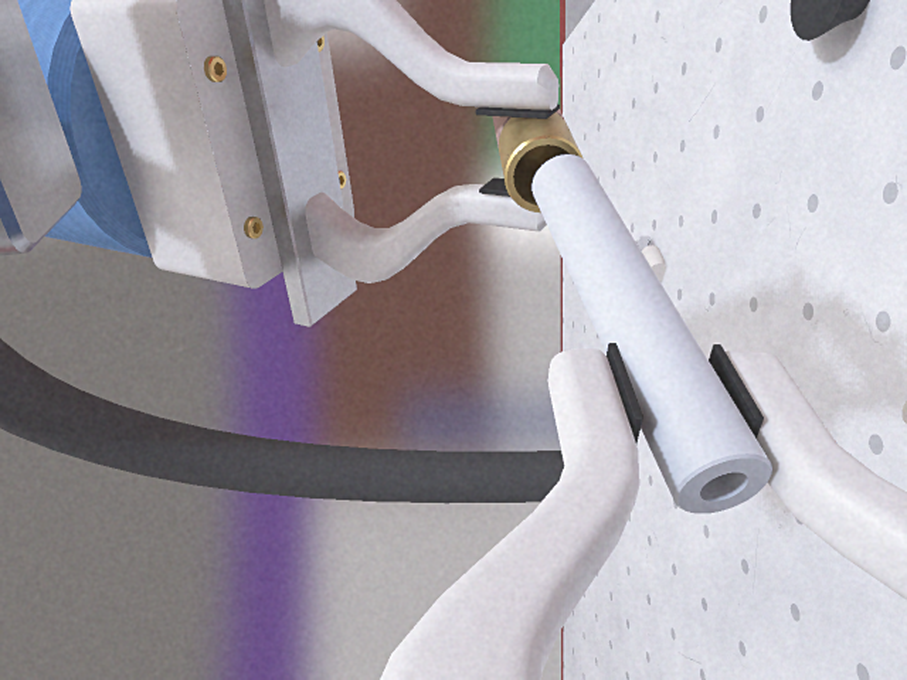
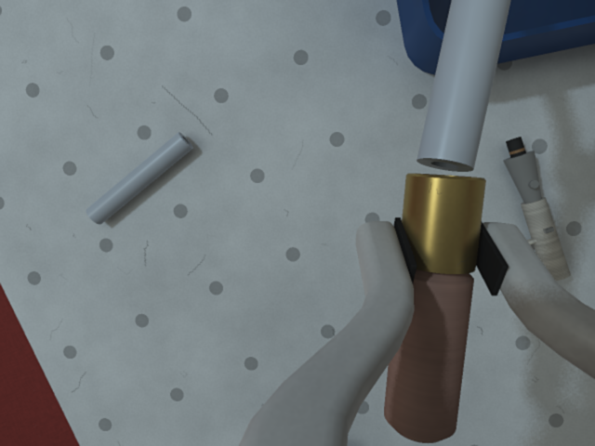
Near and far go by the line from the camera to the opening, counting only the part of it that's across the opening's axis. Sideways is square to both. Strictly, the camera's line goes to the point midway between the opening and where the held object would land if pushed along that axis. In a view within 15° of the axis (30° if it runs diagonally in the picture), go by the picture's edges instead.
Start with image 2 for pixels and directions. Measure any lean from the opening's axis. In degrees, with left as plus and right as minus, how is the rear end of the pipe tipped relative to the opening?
-6°
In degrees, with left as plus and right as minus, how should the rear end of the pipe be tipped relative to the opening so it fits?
+6°
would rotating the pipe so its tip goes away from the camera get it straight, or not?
yes
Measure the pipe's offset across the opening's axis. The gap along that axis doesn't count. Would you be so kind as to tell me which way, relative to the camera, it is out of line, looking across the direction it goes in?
Away from the camera
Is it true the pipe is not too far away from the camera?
No
